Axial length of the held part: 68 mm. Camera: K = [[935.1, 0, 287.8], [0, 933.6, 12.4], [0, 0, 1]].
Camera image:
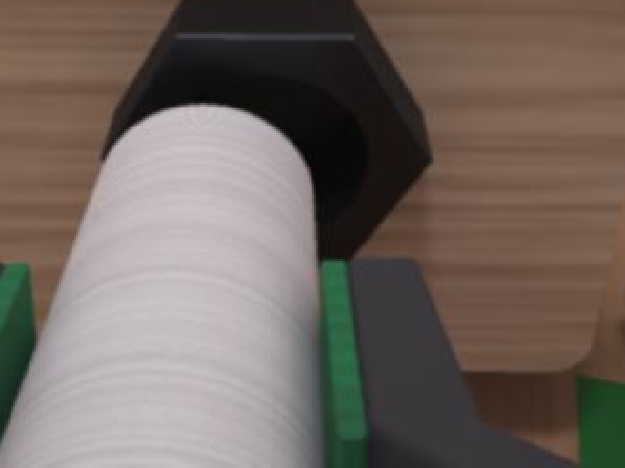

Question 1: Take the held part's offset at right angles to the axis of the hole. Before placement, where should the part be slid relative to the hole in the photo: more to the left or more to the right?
It should be slid more to the right.
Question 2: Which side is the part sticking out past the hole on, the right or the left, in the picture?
left
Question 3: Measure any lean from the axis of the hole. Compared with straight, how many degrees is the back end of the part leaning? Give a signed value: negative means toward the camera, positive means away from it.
-8°
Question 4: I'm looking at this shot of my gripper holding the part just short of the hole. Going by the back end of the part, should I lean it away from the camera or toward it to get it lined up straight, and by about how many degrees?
Away from the camera, 8°
